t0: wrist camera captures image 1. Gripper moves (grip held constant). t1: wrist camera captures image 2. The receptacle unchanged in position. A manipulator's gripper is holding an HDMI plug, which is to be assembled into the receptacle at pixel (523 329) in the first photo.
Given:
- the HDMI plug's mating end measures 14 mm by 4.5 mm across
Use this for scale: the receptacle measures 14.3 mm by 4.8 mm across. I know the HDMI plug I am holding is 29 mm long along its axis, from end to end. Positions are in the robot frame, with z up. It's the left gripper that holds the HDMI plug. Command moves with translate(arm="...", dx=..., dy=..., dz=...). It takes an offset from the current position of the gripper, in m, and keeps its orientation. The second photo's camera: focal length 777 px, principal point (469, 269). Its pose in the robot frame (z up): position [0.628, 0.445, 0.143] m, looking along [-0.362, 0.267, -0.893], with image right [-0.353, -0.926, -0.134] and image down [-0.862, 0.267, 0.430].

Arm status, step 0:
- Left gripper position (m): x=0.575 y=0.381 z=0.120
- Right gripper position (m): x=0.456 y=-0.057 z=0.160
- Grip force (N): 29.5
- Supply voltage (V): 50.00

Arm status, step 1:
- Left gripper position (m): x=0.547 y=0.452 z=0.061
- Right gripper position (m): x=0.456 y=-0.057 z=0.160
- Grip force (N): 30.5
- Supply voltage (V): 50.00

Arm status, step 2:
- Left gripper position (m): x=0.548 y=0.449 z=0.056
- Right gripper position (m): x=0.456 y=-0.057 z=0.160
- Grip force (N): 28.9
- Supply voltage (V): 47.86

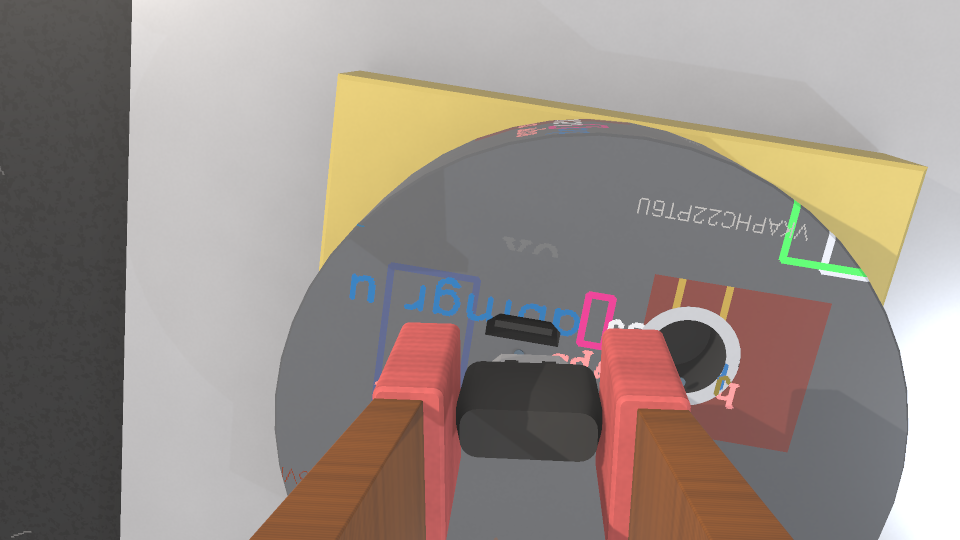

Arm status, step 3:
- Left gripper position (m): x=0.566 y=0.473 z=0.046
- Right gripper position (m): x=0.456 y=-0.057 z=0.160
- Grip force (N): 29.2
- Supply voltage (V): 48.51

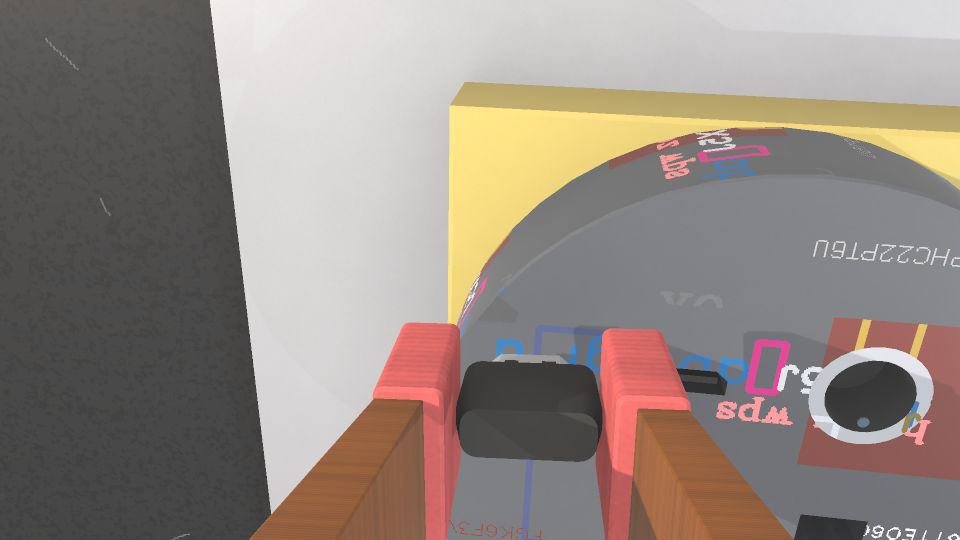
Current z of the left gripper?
0.046
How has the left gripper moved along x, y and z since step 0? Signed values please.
x=-0.009 y=0.092 z=-0.074
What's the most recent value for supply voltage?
48.51 V
